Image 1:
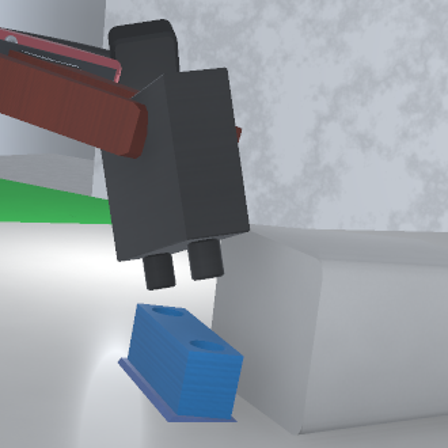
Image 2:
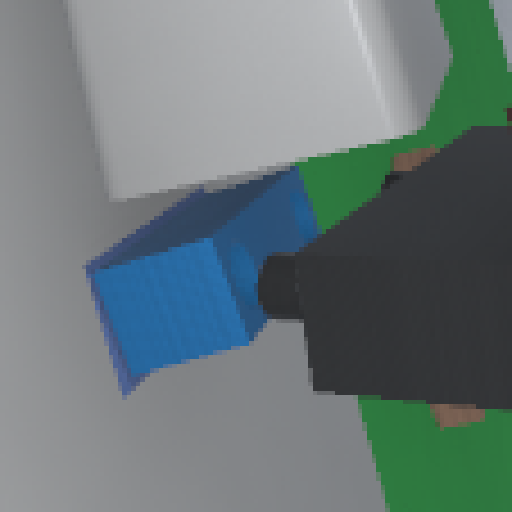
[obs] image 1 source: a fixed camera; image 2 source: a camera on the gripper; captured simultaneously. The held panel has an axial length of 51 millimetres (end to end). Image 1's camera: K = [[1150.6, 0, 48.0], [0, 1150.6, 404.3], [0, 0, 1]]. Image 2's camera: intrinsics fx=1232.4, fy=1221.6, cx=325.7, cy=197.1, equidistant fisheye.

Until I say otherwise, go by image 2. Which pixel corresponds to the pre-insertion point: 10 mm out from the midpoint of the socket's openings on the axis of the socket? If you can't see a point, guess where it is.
[341, 223]

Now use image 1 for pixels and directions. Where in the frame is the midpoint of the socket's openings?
[186, 327]

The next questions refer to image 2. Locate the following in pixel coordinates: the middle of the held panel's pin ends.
[335, 238]

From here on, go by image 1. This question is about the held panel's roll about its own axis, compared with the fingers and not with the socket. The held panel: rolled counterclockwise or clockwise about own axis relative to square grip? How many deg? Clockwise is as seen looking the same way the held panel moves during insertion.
Clockwise, 22°

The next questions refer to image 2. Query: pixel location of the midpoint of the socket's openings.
[276, 243]

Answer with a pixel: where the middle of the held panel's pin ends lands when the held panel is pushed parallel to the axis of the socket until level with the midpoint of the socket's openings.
[265, 259]

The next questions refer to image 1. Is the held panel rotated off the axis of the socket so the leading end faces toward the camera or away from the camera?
Toward

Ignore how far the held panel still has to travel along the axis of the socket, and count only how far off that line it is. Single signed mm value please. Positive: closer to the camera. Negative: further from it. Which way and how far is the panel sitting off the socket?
-6.8

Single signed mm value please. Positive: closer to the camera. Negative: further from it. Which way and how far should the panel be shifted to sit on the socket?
6.8

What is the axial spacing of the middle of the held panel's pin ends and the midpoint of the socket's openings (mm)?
10.5 mm

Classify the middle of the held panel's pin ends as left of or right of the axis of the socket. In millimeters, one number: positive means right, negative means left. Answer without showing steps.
-3.0

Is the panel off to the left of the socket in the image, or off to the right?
It's off to the left.

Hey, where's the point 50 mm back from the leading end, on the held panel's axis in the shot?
[157, 101]

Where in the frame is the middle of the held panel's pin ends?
[183, 283]

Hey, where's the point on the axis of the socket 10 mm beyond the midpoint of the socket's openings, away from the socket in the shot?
[193, 292]

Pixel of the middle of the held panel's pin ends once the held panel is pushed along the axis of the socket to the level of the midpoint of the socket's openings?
[176, 320]

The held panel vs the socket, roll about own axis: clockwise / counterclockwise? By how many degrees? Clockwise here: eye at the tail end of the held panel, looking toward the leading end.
Counterclockwise, 3°

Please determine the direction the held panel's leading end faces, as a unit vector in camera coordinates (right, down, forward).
[0.15, 0.99, 0.06]

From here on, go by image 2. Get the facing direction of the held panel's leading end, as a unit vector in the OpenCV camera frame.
[-0.88, -0.02, 0.47]

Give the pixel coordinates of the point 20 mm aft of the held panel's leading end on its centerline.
[472, 243]

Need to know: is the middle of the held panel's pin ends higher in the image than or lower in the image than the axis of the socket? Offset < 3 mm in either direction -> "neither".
neither

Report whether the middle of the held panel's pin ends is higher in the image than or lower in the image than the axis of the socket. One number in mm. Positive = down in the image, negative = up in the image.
1.8

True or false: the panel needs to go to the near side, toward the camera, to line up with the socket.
False

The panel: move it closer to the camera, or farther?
Farther
